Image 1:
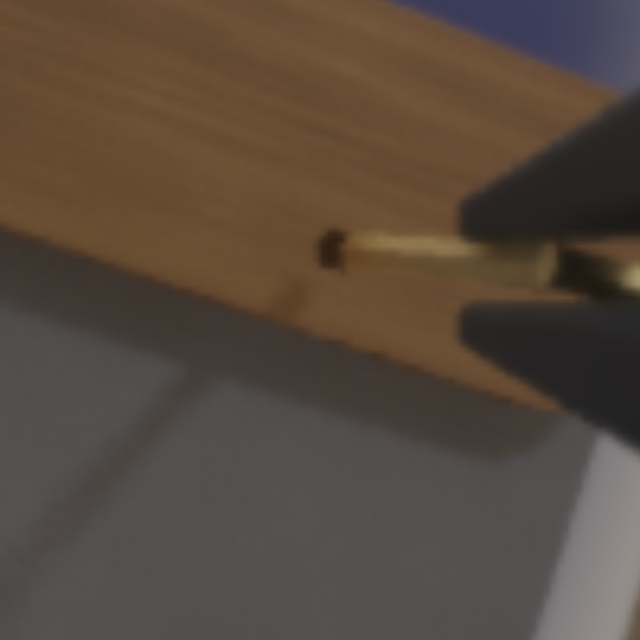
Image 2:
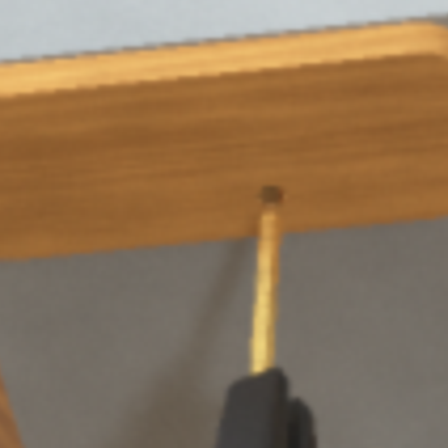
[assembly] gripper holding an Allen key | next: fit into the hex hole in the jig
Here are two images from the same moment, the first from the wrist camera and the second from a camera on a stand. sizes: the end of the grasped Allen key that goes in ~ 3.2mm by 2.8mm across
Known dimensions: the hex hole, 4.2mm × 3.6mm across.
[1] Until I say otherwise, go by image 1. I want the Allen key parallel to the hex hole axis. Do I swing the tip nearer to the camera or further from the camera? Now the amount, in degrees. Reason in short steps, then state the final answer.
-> If it were straight, the Allen key would be seen about 18° from end-on
It's seen about 16° from end-on
Its tail end leans 18 - 16 = 2° nearer to the camera, so its tip points further from the camera
Final answer: 2 degrees nearer
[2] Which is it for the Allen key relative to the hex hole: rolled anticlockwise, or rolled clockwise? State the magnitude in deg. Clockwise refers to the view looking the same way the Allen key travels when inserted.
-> Can't tell exactly from this view: probably between 14 degrees clockwise and 30 degrees anticlockwise. A closer look or another angle would help.
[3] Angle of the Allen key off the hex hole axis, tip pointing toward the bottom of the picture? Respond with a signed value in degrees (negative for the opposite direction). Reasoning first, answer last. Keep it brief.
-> Tip at (356, 250)
50 mm back along its center line: (565, 270)
If it were straight, that would be at (596, 239)
The difference has a component of 29.4 px toward the bottom of the picture
At about 15.54 px/mm, that's 29.4 / 15.54 = 1.9 mm
Its tail end leans asin(1.9 / 50) = 2° that way, so its tip points toward the top of the picture
Final answer: -2
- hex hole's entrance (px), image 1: (336, 251)
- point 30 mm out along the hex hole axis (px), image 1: (453, 246)
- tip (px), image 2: (270, 219)
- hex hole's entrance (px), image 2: (270, 196)
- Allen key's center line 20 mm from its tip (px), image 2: (264, 316)
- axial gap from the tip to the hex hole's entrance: 5.5 mm
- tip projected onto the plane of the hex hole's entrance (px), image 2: (271, 195)
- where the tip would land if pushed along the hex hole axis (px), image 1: (337, 251)
